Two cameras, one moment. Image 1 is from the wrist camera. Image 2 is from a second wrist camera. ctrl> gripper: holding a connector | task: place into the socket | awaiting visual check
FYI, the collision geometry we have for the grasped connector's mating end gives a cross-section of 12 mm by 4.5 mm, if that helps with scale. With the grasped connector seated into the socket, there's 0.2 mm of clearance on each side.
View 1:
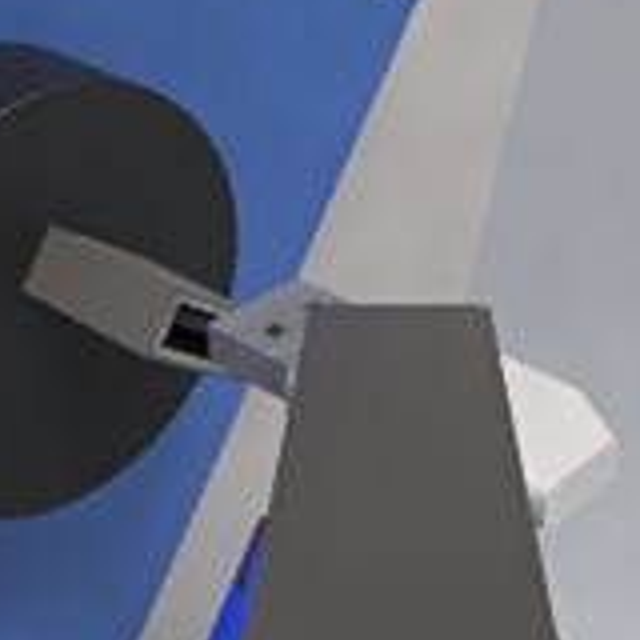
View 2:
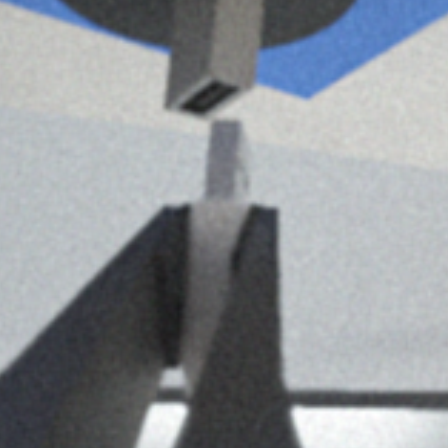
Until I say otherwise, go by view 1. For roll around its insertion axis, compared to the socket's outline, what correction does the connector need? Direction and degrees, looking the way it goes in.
Clockwise 37°

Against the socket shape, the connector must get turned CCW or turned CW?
CW

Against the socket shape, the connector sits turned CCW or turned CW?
CCW

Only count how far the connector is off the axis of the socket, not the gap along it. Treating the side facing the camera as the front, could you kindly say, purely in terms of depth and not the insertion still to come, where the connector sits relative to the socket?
In front of it

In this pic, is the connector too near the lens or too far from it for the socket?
Too near

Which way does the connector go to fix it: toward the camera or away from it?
Away from the camera, 2 mm.

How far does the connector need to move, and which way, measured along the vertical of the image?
4 mm toward the bottom

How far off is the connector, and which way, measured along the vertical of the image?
4 mm toward the top
